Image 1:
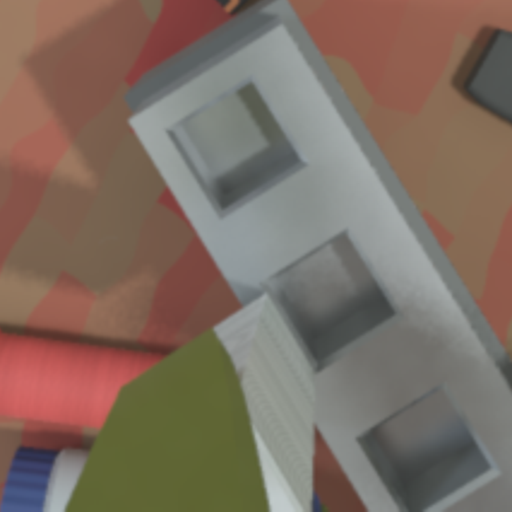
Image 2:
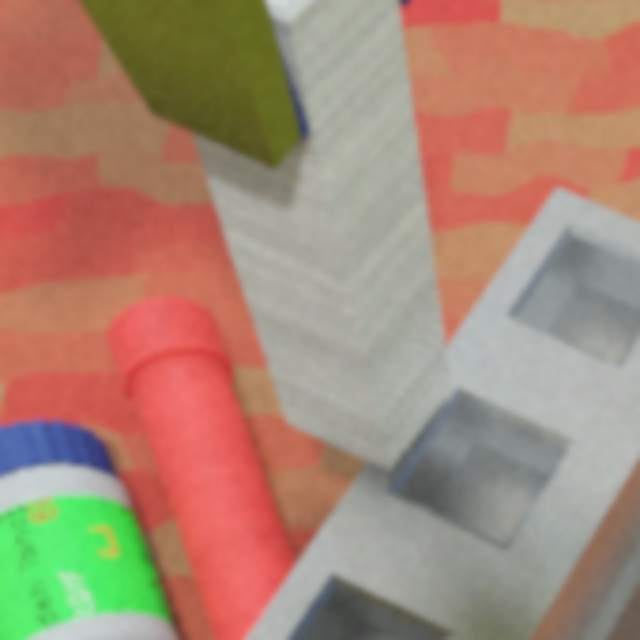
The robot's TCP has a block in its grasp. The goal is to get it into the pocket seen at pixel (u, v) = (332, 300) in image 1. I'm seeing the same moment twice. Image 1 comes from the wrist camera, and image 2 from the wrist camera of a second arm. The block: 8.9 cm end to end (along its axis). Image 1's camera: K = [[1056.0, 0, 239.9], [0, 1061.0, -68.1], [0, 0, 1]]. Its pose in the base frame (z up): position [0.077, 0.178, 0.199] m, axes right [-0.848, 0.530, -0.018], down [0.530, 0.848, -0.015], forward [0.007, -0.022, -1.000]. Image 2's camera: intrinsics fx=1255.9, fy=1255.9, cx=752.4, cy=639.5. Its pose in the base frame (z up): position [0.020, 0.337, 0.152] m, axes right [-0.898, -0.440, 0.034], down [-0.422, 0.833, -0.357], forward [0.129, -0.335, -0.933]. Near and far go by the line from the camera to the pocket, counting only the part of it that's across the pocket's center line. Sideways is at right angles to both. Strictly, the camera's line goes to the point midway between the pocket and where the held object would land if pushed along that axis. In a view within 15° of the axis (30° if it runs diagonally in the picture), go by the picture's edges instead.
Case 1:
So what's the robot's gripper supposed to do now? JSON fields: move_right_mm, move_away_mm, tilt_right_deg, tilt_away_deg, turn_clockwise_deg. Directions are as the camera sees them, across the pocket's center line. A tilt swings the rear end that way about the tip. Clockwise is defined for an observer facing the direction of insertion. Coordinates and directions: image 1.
{"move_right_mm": 19.4, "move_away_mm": -10.1, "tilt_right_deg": 3, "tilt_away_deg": 8, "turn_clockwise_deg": 1}
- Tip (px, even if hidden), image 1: [253, 356]
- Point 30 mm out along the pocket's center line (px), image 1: [342, 349]
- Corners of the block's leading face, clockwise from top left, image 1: [197, 342], [265, 297], [309, 370], [240, 415]
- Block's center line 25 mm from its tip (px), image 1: [245, 385]
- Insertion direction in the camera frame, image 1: [0.02, 0.01, 1.00]
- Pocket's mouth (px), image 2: [481, 466]
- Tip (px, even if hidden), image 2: [371, 409]
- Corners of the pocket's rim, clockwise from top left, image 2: [460, 395], [565, 443], [503, 541], [395, 490]
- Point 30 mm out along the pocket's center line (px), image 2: [449, 374]
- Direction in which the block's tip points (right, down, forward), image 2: [-0.12, 0.47, 0.88]
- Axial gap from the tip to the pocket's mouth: 3 mm
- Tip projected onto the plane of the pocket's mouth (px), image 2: [376, 419]
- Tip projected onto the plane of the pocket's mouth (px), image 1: [253, 351]

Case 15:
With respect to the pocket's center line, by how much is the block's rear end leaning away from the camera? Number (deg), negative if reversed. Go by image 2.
4

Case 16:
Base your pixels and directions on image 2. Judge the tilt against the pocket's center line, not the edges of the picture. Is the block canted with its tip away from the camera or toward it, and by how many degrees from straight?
Tip toward the camera, 4°
